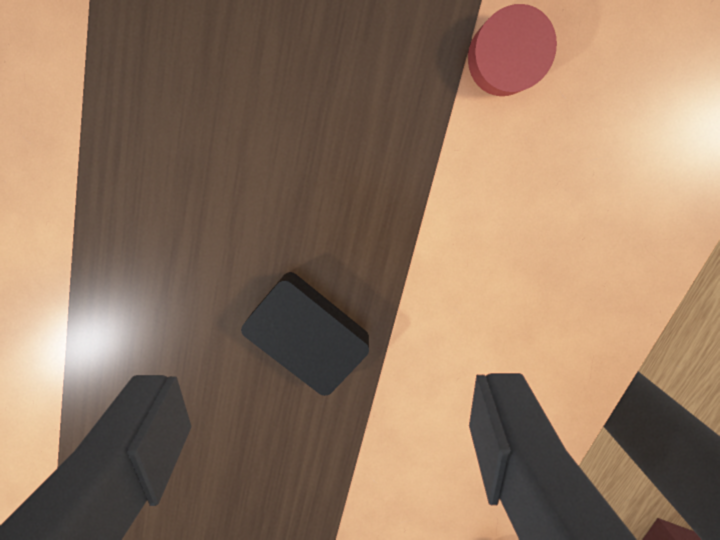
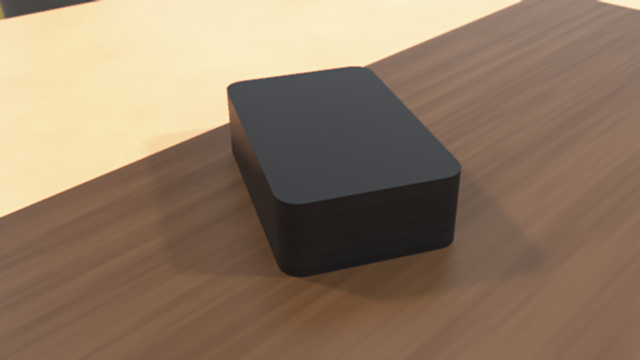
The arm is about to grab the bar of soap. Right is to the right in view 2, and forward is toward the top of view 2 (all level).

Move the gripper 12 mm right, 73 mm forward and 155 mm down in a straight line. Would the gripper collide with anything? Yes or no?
No
